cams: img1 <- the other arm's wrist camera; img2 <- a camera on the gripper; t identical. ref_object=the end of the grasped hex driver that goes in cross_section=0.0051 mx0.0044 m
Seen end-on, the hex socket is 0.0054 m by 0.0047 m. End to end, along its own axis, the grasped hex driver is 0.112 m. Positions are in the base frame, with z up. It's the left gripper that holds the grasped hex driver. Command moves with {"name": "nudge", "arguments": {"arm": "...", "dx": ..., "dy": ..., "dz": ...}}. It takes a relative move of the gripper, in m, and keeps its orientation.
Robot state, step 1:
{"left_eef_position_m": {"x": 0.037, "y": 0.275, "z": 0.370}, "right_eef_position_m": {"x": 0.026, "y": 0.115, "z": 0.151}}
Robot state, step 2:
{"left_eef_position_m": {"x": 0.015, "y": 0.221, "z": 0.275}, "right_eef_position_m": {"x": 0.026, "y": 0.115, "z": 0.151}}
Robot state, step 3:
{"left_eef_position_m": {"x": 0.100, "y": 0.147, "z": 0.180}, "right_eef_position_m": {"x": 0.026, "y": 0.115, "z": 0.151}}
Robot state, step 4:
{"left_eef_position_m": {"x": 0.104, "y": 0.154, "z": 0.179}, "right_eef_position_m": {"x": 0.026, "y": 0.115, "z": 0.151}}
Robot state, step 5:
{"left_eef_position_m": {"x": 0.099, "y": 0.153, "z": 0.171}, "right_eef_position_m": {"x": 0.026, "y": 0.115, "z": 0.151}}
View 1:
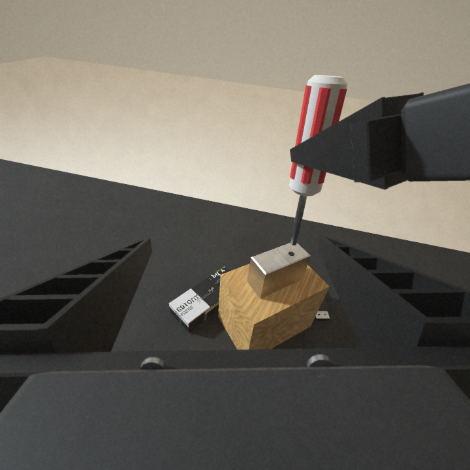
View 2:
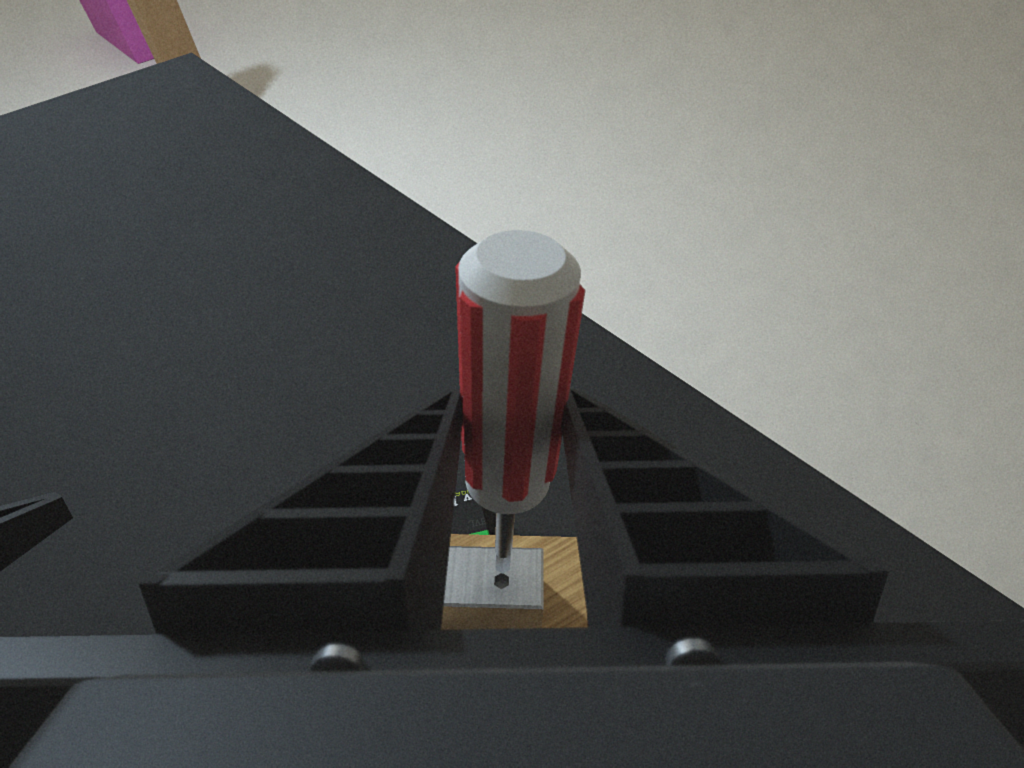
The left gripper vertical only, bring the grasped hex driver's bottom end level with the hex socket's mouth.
{"name": "nudge", "arguments": {"arm": "left", "dx": 0.000, "dy": 0.000, "dz": -0.009}}
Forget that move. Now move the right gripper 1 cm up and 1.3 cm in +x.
{"name": "nudge", "arguments": {"arm": "right", "dx": 0.013, "dy": 0.000, "dz": 0.010}}
